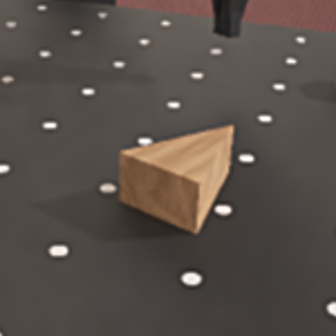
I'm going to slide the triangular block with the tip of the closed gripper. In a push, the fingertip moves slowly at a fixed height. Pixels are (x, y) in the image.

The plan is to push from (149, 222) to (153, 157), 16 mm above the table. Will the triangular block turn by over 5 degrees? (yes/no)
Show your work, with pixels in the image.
In the image, it goes mostly up.
The center of mass is at (184, 176). Projected to the push's height, it's at (184, 171).
The push's line passes left of the center of mass.
Pushing up, left of the center of mass, turns it clockwise.
Answer: yes
